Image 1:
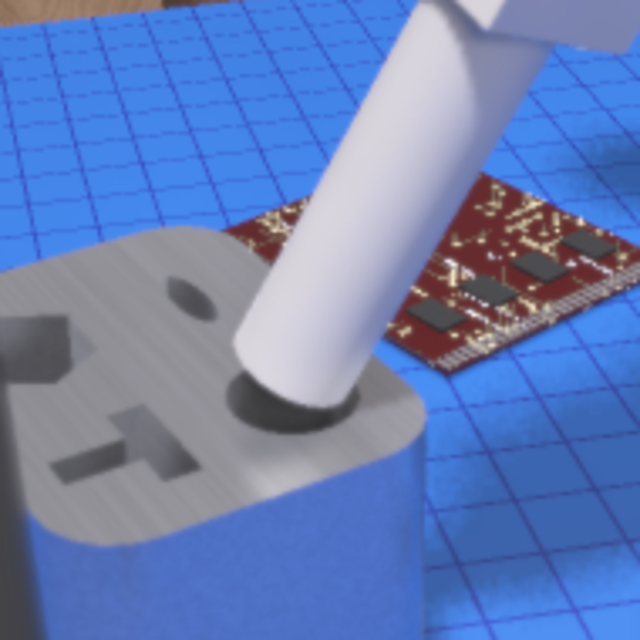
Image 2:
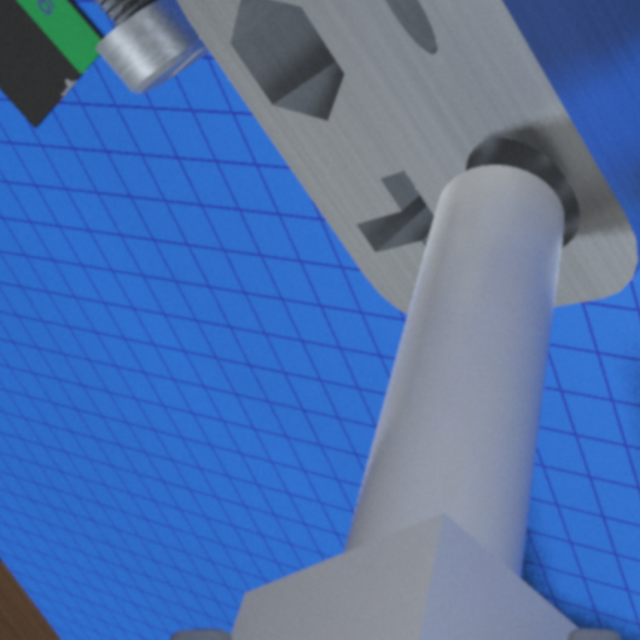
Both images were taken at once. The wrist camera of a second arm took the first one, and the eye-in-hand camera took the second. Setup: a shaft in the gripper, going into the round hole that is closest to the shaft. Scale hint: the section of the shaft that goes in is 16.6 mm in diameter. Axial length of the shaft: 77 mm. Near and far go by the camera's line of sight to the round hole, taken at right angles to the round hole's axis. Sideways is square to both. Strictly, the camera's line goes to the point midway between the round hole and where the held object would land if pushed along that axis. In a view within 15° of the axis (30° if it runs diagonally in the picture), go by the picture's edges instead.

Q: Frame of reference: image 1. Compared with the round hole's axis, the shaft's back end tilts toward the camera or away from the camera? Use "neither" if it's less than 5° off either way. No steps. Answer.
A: neither

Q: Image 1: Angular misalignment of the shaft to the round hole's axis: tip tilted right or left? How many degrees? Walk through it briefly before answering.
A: Tip at (291, 364)
50 mm back along its center line: (470, 51)
If it were straight, that would be at (284, 14)
The difference has a component of 185.8 px right
At about 8.42 px/mm, that's 185.8 / 8.42 = 22.1 mm
Its back end leans asin(22.1 / 50) = 26° that way, so its tip points left
So: 26° left
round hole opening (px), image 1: (292, 395)
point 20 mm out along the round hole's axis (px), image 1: (289, 266)
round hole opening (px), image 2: (521, 196)
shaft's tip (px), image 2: (501, 216)
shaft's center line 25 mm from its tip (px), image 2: (474, 352)
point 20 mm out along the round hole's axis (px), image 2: (433, 283)
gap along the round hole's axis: 5.0 mm
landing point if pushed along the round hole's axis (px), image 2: (521, 196)
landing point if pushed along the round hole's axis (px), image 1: (292, 395)
